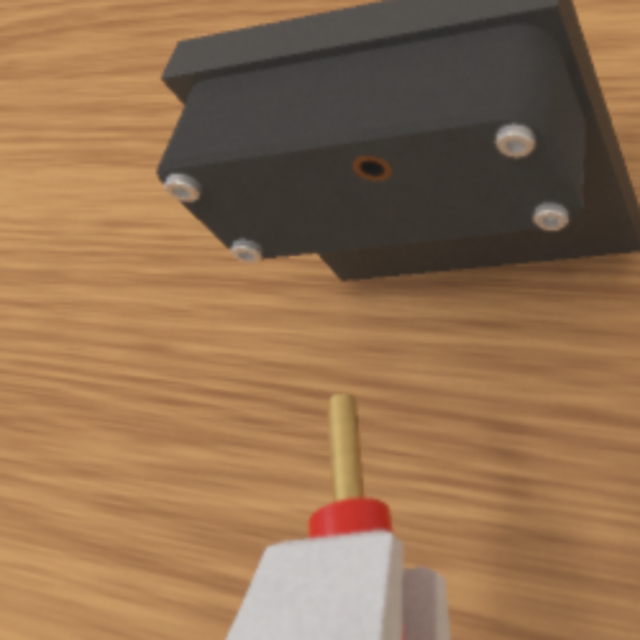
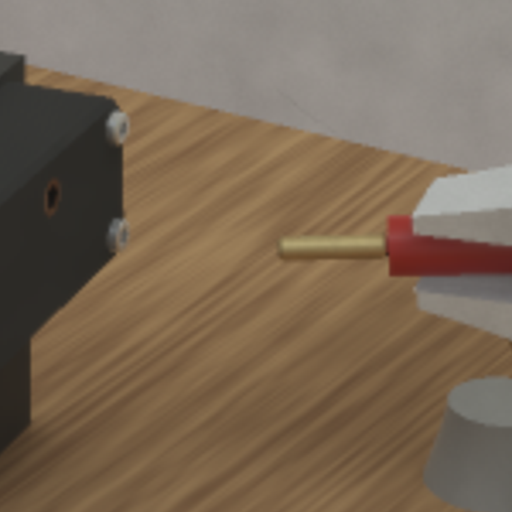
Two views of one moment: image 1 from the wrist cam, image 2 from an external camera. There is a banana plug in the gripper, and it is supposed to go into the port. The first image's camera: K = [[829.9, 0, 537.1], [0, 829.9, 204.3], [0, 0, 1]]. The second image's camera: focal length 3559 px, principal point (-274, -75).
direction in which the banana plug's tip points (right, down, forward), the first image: [-0.22, -0.68, 0.70]
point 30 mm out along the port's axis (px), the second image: (217, 226)
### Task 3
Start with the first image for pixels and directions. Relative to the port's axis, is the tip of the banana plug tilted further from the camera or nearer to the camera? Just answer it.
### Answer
further
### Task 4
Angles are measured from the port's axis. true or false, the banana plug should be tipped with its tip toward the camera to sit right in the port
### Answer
true
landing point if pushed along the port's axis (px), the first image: (391, 178)
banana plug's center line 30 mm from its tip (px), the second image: (463, 244)
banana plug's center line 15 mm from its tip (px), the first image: (348, 496)
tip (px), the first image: (341, 398)
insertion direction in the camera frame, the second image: [-0.87, -0.13, 0.47]
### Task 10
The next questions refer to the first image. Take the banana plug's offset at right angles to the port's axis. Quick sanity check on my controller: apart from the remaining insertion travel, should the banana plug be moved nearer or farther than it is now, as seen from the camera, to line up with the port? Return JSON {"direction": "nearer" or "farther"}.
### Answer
{"direction": "nearer"}
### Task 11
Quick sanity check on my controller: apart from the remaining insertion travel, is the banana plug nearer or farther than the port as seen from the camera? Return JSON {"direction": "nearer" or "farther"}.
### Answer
{"direction": "farther"}
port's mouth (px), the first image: (372, 168)
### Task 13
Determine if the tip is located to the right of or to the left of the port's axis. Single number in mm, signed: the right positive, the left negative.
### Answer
3.4
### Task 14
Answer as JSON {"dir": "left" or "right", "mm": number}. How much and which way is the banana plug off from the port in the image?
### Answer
{"dir": "right", "mm": 3.4}
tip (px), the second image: (278, 249)
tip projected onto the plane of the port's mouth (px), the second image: (57, 209)
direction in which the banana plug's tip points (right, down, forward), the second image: [-0.98, 0.04, 0.20]
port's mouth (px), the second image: (51, 197)
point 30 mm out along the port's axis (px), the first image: (333, 327)
